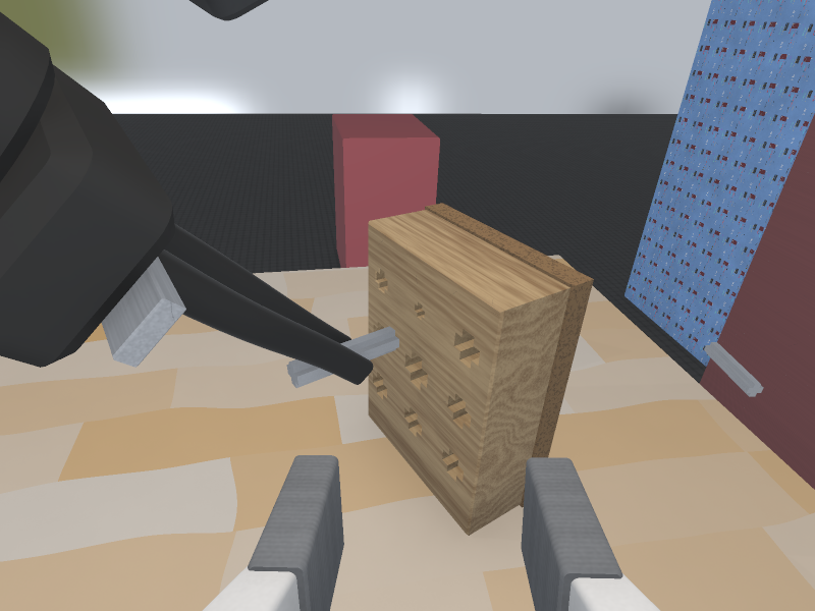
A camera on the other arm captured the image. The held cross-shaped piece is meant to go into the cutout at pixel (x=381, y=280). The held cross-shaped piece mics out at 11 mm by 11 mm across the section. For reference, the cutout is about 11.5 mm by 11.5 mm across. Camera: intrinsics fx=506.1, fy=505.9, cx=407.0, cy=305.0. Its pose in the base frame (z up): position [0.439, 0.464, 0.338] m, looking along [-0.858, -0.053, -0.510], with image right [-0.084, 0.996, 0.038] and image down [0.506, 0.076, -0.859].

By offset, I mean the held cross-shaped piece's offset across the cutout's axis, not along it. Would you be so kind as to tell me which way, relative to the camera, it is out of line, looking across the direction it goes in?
Toward the camera
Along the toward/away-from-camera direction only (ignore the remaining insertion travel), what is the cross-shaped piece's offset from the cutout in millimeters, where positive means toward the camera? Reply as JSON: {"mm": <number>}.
{"mm": 14.6}
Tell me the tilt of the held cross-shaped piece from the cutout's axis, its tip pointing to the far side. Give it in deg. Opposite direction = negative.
1
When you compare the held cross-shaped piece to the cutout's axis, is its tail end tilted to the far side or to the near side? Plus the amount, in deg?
1° to the near side
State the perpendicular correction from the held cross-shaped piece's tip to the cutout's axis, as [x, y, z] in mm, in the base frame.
[-22.5, -17.7, 15.2]
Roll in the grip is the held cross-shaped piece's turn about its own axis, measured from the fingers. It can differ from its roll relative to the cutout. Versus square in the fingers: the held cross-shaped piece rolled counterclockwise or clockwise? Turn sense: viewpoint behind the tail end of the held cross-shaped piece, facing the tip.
counterclockwise
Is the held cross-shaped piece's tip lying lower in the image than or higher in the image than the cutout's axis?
lower
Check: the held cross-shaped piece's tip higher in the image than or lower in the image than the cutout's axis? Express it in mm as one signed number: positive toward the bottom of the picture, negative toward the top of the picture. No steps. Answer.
29.0
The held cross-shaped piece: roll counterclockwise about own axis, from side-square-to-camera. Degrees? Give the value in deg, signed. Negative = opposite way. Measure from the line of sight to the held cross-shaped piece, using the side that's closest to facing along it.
-35
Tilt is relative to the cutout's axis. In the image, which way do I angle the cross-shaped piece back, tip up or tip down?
Tip down
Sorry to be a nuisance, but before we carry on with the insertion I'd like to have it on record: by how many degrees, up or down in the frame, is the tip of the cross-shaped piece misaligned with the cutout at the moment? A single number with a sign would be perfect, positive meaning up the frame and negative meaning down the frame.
+2°
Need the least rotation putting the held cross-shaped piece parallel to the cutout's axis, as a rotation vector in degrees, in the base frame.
[-1, 0, -2]
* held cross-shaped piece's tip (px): [392, 338]
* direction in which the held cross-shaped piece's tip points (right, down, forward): [0.82, -0.28, 0.50]
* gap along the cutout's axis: 10.5 mm
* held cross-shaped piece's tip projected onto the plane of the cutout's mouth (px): [411, 332]
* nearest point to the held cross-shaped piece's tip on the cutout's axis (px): [363, 285]
